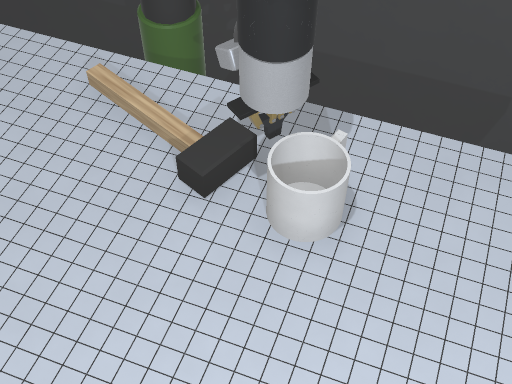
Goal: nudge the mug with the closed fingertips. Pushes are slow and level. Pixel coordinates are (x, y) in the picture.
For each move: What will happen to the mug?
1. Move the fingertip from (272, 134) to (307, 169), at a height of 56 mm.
It slides along with almost no turn.
